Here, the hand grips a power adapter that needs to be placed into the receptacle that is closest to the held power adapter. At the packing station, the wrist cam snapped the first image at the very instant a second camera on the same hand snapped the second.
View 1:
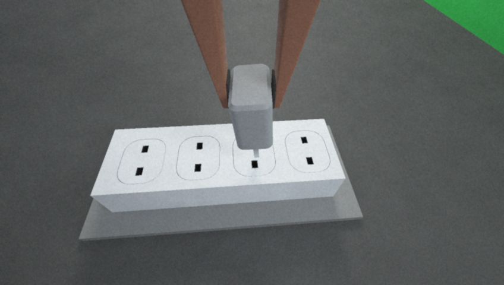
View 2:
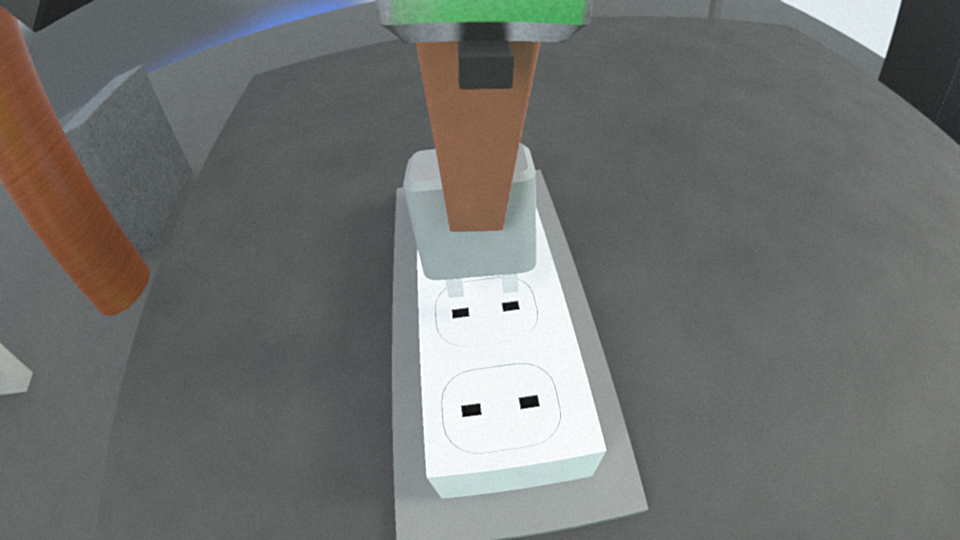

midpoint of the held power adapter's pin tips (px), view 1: (256, 143)
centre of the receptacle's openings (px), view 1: (253, 153)
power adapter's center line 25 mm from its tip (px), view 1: (254, 122)
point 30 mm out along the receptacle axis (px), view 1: (254, 130)
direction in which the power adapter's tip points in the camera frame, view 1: [0.08, 0.61, 0.79]
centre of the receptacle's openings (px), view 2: (485, 309)
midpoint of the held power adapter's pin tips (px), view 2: (483, 292)
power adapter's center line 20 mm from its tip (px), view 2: (479, 255)
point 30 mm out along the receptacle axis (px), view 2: (480, 262)
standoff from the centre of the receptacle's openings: 14.5 mm
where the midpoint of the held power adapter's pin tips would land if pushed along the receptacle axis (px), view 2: (485, 313)
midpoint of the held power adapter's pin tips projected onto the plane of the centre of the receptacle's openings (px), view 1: (256, 153)
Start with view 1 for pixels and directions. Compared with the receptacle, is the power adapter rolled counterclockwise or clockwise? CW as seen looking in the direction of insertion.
clockwise
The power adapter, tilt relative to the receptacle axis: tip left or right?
right
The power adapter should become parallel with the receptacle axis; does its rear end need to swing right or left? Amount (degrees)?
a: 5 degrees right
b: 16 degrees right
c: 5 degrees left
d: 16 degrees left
a
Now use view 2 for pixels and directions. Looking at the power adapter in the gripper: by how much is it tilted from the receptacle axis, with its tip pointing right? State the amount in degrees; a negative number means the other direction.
0
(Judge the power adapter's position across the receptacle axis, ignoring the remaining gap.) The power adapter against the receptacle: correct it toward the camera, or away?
away
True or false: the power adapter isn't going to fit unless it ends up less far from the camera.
False
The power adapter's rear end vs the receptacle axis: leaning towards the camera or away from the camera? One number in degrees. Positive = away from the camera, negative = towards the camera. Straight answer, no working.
+5
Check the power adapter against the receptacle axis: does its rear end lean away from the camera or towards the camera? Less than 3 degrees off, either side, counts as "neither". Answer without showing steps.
away
